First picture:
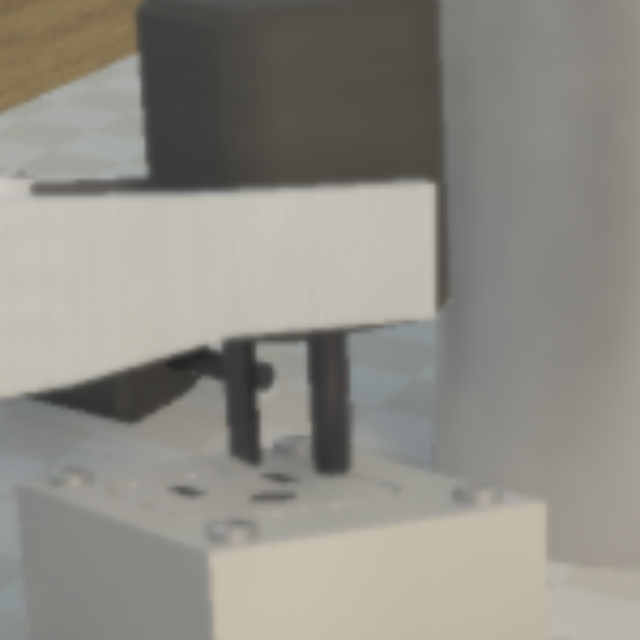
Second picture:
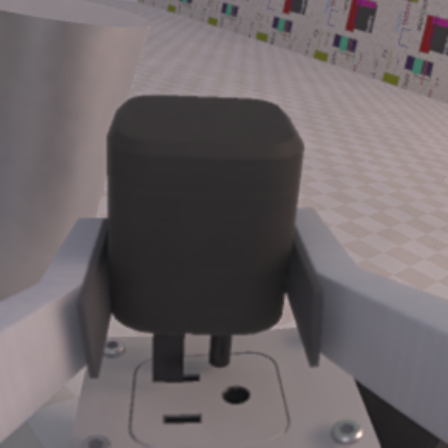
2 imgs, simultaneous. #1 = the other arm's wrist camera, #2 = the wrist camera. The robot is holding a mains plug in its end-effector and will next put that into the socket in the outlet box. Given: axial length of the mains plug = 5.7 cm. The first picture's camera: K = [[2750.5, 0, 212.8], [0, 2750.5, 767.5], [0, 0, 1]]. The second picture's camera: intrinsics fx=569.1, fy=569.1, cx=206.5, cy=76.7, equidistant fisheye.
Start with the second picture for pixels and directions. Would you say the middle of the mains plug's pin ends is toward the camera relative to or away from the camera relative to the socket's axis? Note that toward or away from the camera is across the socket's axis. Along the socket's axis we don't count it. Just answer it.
Away
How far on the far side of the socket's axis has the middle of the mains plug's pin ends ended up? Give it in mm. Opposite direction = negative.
10
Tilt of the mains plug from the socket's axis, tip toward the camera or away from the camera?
Away
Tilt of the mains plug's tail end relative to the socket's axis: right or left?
Right
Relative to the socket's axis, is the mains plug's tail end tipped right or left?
Right
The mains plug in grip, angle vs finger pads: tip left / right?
Left
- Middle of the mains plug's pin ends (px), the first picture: (310, 462)
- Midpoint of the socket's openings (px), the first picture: (251, 490)
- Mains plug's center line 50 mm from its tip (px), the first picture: (287, 46)
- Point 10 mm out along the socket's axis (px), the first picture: (247, 408)
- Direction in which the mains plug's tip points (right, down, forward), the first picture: [0.07, 0.93, 0.37]
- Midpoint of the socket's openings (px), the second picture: (207, 396)
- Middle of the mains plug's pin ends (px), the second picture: (191, 362)
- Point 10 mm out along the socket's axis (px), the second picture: (205, 361)
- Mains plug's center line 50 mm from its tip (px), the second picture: (203, 151)
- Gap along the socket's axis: 2 mm
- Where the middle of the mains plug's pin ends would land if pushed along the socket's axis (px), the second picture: (192, 368)
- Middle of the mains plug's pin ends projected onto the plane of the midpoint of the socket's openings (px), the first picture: (311, 477)
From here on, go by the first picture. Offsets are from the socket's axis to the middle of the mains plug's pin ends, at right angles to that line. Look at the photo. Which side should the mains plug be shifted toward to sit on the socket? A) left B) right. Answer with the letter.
A
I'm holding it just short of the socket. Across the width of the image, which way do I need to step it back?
To the left.
